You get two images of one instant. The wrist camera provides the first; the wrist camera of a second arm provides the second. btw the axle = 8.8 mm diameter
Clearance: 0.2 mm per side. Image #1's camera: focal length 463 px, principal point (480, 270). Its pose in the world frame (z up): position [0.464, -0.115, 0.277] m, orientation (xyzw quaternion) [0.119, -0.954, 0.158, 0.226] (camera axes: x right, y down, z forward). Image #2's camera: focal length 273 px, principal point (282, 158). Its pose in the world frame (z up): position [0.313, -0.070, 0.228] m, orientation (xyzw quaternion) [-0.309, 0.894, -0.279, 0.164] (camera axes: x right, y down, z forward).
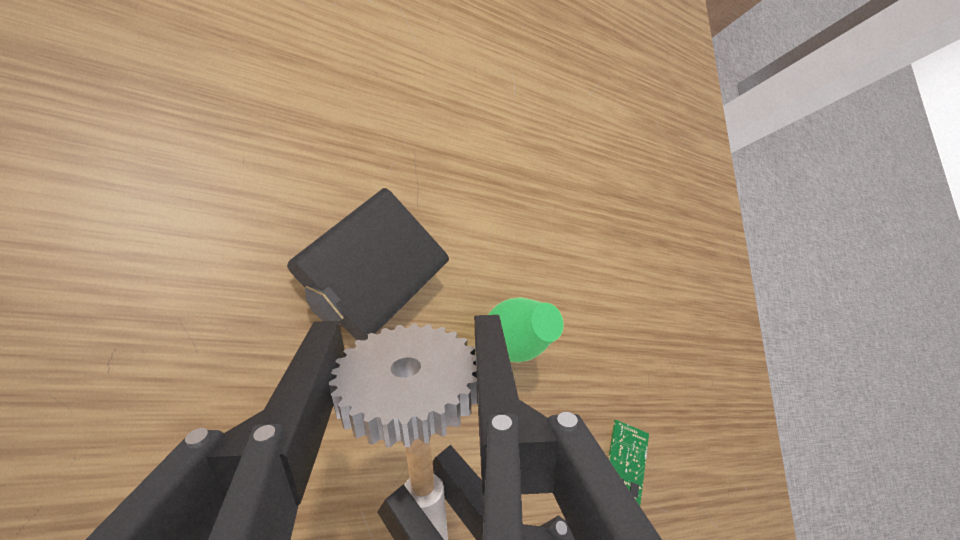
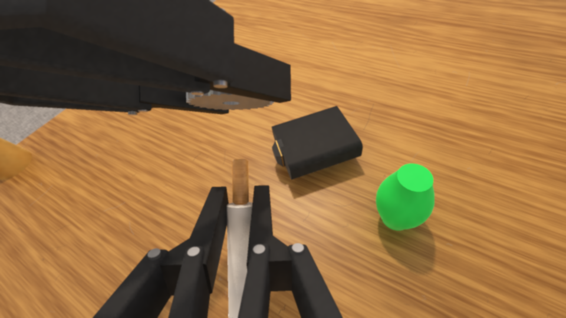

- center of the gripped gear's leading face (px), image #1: (408, 388)
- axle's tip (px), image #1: (417, 442)
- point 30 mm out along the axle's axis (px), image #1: (410, 376)
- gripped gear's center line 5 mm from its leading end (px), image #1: (406, 376)
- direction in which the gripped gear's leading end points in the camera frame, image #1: [0.02, 0.88, 0.48]
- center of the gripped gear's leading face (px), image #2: (231, 103)
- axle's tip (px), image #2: (240, 159)
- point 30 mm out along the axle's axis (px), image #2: (239, 103)
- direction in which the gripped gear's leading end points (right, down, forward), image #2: [0.02, 1.00, 0.02]
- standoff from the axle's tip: 29.7 mm
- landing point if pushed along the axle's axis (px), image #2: (232, 159)
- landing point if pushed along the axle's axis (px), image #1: (416, 454)
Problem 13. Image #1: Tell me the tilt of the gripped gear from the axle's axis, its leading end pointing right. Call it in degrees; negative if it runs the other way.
0
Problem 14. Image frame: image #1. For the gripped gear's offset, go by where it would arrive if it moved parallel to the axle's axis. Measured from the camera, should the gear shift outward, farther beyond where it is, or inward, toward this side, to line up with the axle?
Outward
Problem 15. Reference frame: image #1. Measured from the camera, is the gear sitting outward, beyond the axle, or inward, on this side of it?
Inward
